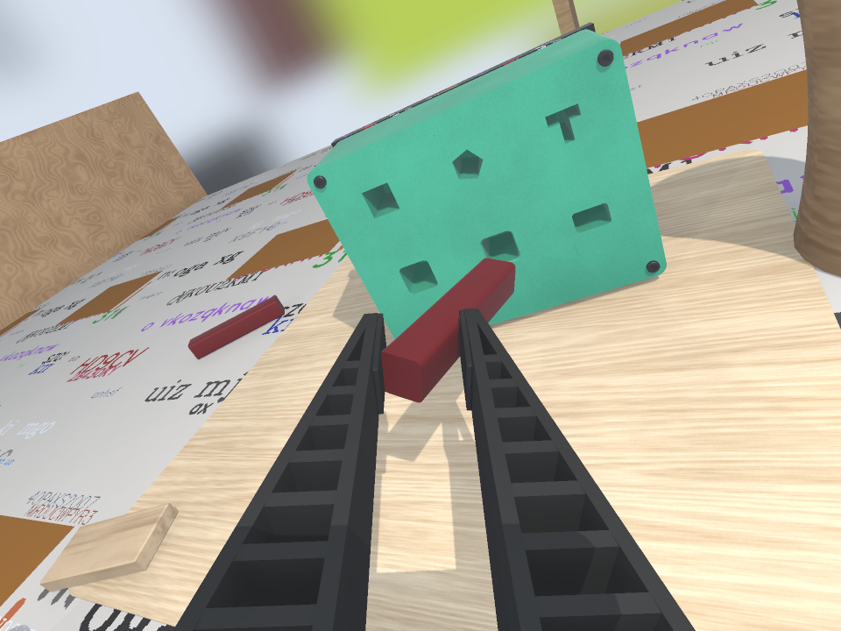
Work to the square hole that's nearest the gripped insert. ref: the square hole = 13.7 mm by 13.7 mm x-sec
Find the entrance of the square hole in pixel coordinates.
[500, 249]
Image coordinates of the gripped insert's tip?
[497, 276]
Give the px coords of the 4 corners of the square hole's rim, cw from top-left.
[479, 241], [510, 230], [520, 257], [490, 267]
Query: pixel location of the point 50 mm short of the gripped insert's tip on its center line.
[437, 339]
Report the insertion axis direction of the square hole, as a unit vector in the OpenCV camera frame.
[0.11, -0.54, 0.83]
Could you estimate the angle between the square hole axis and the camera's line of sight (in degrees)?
26°
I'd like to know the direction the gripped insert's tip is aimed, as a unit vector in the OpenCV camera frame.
[0.48, -0.44, 0.76]
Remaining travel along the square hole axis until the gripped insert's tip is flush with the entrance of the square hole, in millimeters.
32.2 mm
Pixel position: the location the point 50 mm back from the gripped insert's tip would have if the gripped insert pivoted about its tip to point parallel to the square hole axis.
[501, 358]
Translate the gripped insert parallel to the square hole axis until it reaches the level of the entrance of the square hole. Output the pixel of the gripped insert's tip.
[496, 240]
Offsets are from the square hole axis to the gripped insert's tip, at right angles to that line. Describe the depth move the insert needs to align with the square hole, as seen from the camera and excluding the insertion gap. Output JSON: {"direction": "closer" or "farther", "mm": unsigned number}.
{"direction": "farther", "mm": 4.3}
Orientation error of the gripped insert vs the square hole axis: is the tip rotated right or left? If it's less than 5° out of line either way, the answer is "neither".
right
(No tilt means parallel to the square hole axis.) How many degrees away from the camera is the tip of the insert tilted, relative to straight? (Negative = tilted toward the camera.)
6°
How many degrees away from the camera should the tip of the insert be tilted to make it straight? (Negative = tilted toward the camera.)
-6°
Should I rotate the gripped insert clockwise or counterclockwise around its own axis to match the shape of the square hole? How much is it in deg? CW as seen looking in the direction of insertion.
counterclockwise, 21°
